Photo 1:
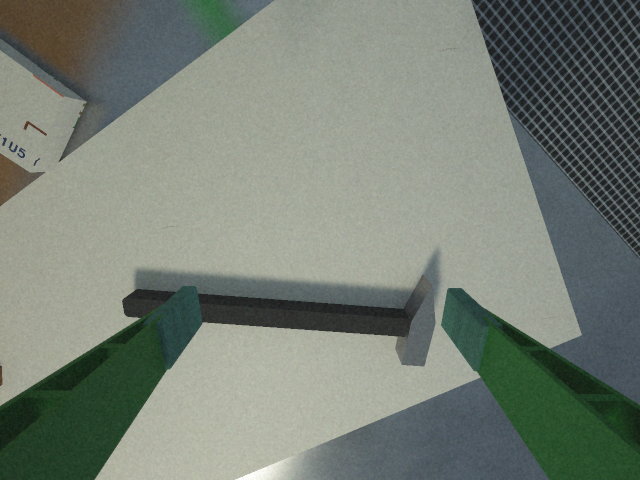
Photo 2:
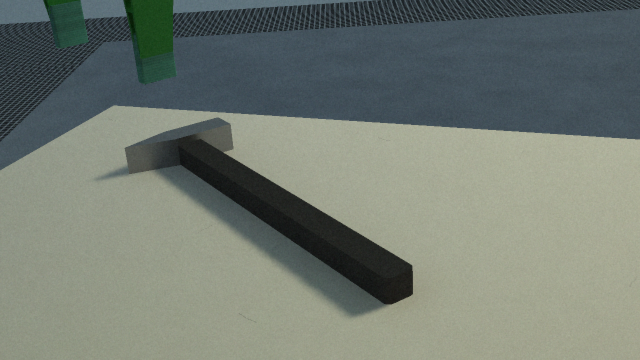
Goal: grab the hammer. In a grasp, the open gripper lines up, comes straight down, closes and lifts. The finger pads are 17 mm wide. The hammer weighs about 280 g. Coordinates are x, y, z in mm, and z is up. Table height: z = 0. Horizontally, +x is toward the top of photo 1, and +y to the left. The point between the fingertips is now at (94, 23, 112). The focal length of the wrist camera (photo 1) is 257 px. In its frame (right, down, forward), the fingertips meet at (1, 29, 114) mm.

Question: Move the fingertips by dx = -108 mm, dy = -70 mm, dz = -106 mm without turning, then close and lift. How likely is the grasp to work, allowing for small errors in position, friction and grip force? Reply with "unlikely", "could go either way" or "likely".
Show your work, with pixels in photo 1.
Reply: Open fingertips: (337, 343) and (449, 344)
Their height above the table: 6 mm
Way in: clear.
The fingers overlap it by 15 mm from their tips.
Width at the pads: 23 mm
Once gripped, the pads press on it head-on.
Weight: about 280 g
Center of mass: (391, 325), 31 mm horizontally from the middle of where it's gripped
The pads can hold that.
Answer: likely

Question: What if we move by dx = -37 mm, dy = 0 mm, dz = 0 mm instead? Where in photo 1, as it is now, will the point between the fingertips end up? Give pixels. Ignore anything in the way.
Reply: (321, 372)

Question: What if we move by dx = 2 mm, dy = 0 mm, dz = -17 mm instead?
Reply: (321, 284)
